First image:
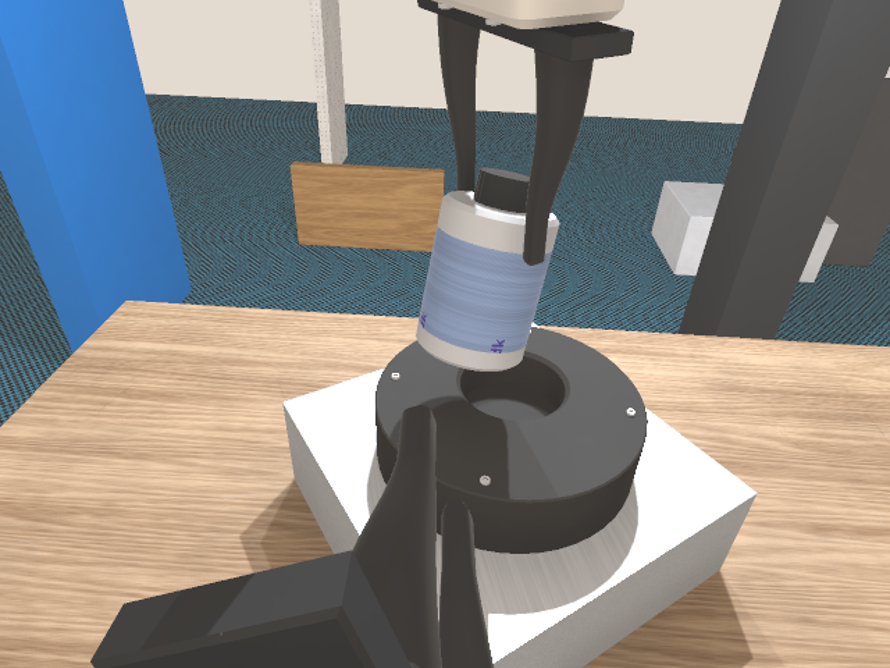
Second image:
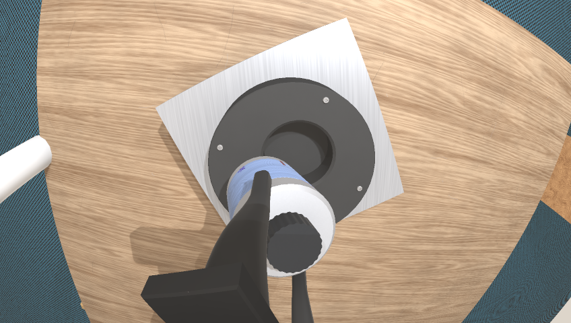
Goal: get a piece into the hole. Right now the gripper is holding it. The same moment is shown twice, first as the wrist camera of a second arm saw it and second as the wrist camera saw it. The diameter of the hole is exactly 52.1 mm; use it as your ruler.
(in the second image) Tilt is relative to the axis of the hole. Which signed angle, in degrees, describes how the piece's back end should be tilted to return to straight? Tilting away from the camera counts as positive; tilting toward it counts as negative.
+9°

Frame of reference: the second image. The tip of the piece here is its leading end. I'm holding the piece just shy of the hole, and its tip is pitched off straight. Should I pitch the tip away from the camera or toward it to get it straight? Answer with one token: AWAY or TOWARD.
TOWARD

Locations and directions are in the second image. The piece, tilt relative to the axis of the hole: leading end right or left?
Left

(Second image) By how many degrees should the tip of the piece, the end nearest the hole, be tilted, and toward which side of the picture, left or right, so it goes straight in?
12° to the right

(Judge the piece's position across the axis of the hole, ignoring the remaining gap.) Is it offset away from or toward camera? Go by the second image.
Away

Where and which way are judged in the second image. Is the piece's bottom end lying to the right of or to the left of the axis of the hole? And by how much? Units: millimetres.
27 mm left

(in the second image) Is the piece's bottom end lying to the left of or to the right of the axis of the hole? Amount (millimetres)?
27 mm left
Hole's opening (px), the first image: [512, 381]
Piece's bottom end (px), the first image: [468, 347]
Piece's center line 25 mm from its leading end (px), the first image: [480, 295]
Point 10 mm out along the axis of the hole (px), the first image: [514, 365]
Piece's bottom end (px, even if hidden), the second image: [263, 191]
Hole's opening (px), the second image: [298, 157]
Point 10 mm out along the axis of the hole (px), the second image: [300, 162]
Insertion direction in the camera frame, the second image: [-0.06, -0.39, 0.92]
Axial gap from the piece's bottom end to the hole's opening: 30 mm
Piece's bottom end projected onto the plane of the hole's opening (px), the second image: [263, 172]
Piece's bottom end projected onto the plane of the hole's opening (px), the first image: [464, 400]

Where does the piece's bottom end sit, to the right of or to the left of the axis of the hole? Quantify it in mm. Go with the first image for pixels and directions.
22 mm left
